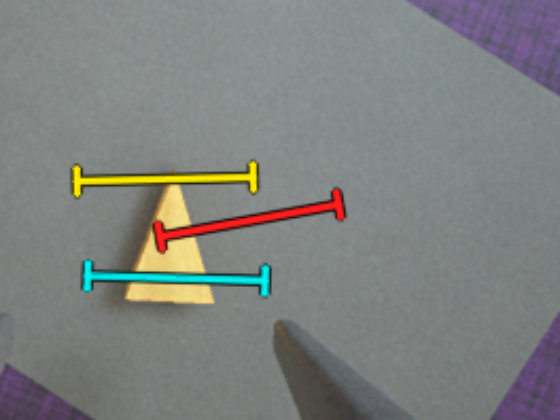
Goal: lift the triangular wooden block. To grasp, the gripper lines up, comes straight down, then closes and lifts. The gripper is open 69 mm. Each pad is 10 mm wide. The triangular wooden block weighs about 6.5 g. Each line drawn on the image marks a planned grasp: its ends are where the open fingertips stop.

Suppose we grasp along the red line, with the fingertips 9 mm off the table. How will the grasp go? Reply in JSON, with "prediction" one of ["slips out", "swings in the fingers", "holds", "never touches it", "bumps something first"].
{"prediction": "bumps something first"}
